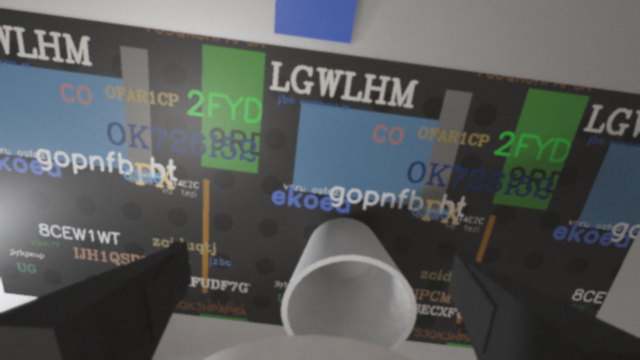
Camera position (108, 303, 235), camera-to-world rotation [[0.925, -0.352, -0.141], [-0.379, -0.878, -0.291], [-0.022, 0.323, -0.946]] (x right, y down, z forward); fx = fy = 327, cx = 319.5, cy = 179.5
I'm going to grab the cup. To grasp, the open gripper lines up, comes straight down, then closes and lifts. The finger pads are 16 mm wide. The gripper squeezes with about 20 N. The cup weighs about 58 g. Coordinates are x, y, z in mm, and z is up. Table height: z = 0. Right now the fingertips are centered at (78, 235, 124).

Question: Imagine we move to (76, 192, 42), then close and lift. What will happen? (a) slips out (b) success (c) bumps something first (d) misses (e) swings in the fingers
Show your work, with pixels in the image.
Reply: Open fingertips: (267, 245) and (420, 251)
Their height above the table: 42 mm
Way in: clear.
The fingers overlap it by 32 mm from their tips.
Width at the pads: 74 mm
Once gripped, the pads press on it about 10° from head-on.
Weight: about 58 g
Center of mass: (345, 274), 27 mm horizontally from the middle of where it's gripped
The pads can hold that.
Answer: b

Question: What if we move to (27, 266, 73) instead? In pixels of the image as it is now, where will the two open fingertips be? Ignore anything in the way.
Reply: (117, 192) and (308, 199)

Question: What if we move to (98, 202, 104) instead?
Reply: (278, 280) and (495, 288)
